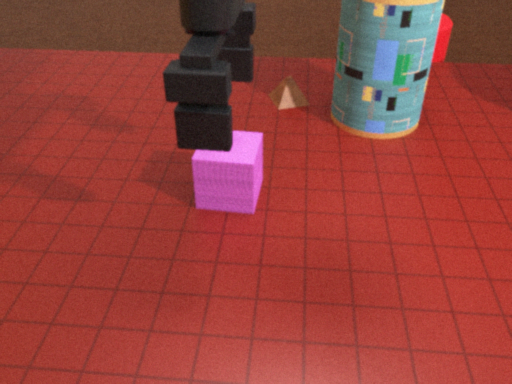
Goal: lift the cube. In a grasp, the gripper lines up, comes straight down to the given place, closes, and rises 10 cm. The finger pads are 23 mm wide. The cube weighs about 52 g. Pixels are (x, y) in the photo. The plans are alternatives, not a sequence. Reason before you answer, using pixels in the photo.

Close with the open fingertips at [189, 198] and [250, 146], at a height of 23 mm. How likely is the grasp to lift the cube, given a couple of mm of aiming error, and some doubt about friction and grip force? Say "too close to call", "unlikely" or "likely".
Way in: clear.
The fingers overlap it by 16 mm from their tips.
Width at the pads: 47 mm
Once gripped, the pads press on it head-on.
Weight: about 52 g
Center of mass: [229, 170], 2 mm horizontally from the middle of where it's gripped
The pads can hold that.
Answer: likely

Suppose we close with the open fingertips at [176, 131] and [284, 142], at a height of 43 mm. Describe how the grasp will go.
Way in: clear.
Between the pads: nothing. They close 5 mm short of it.
Answer: The fingers miss it, and close on air.

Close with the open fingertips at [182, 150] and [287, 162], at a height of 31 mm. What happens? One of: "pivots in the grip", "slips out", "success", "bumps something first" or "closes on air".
Way in: clear.
The fingers overlap it by 8 mm from their tips.
Width at the pads: 38 mm
Once gripped, the pads press on it head-on.
Weight: about 52 g
Center of mass: [229, 170], 1 mm horizontally from the middle of where it's gripped
The pads can hold that.
Answer: success

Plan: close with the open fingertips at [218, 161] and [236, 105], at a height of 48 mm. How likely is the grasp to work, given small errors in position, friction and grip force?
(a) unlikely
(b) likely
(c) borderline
Way in: clear.
Between the pads: nothing. They close 10 mm short of it.
Answer: a

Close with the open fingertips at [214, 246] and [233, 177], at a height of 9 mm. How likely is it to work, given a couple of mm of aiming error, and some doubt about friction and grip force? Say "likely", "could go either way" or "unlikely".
Way in: a finger hits the cube at [251, 141].
Answer: unlikely
